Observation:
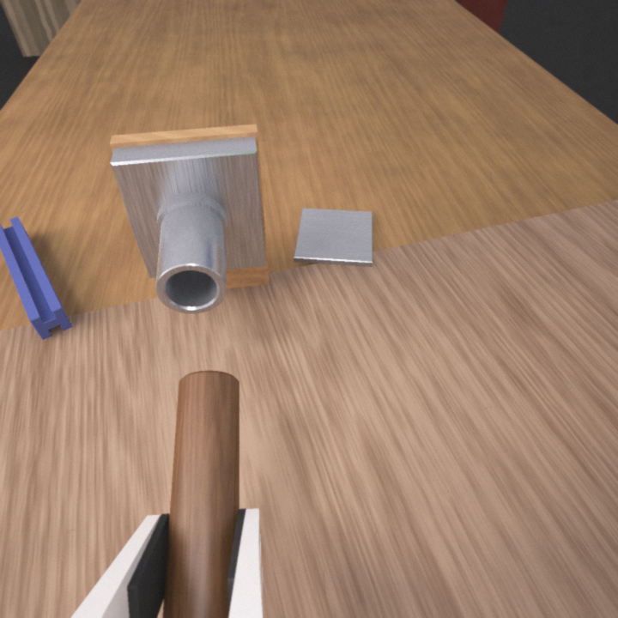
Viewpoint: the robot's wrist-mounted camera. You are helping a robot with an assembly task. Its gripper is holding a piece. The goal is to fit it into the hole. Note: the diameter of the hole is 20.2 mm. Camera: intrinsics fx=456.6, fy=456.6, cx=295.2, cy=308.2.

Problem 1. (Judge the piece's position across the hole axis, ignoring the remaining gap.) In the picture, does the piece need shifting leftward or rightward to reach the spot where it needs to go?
It needs shifting leftward.
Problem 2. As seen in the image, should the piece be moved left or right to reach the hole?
Left
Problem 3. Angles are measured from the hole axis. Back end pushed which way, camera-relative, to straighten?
Toward the camera.
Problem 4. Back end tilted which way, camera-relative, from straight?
Away from the camera.
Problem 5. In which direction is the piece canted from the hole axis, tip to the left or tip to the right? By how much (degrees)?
Right, 2.5°
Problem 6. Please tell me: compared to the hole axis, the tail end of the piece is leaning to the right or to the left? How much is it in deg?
Left, 2.5°
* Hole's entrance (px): x=191, y=290
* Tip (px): x=209, y=380
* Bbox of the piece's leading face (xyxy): [182, 370, 236, 389]
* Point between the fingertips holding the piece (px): x=206, y=539
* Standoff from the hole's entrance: 43 mm
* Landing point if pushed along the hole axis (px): x=207, y=291
